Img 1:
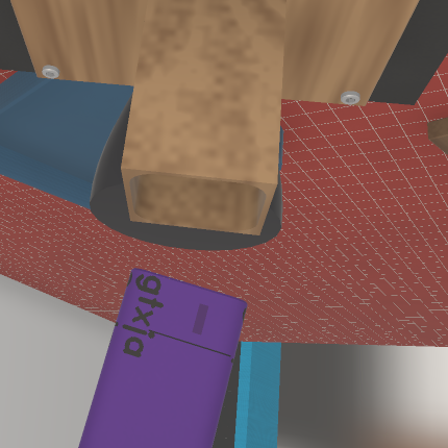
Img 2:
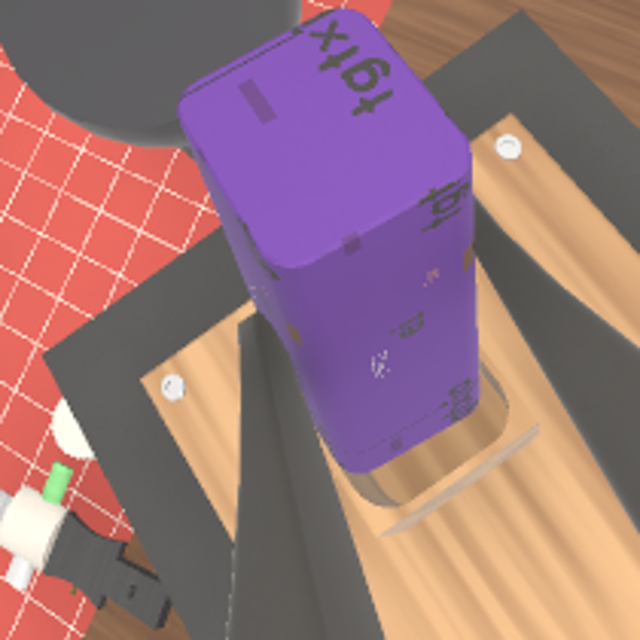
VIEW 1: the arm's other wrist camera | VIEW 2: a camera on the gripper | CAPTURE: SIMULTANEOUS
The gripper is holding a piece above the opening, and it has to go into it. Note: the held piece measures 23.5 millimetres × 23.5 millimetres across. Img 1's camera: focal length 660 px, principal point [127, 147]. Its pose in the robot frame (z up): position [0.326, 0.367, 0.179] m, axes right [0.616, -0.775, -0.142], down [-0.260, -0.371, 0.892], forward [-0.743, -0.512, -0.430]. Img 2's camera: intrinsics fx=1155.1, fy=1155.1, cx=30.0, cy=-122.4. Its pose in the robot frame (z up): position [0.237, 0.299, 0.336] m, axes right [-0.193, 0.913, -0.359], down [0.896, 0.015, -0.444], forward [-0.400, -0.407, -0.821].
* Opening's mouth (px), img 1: [195, 204]
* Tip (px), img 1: [187, 288]
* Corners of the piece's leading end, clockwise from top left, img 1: [131, 265], [250, 301], [236, 308], [135, 277]
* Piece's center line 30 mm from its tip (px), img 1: [146, 438]
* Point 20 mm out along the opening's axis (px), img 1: [186, 295]
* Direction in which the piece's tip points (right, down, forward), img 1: [0.29, -0.92, 0.26]
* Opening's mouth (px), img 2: [392, 387]
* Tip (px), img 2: [372, 368]
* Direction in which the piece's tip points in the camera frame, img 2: [0.29, 0.64, 0.72]
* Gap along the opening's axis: 18.1 mm
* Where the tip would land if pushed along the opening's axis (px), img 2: [385, 379]
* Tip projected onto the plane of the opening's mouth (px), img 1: [196, 207]

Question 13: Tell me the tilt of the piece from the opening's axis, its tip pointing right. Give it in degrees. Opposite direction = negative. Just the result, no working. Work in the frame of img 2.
-4

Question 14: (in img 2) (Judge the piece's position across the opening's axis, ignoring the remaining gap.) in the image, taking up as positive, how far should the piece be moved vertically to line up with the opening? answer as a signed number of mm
-1.2 mm

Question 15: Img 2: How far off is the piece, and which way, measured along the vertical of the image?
1.2 mm toward the top

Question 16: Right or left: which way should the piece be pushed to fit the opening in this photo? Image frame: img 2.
It should be pushed to the right.

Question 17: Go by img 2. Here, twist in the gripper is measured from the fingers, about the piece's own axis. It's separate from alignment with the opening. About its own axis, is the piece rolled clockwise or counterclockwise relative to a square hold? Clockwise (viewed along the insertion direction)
Counterclockwise

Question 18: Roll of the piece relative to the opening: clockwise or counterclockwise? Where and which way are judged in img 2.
Clockwise

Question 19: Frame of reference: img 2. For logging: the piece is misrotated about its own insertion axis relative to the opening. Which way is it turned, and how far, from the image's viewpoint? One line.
clockwise 3 degrees

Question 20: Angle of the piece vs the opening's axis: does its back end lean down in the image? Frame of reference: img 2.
No

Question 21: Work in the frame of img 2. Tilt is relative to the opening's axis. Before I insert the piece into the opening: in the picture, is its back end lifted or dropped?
Lifted
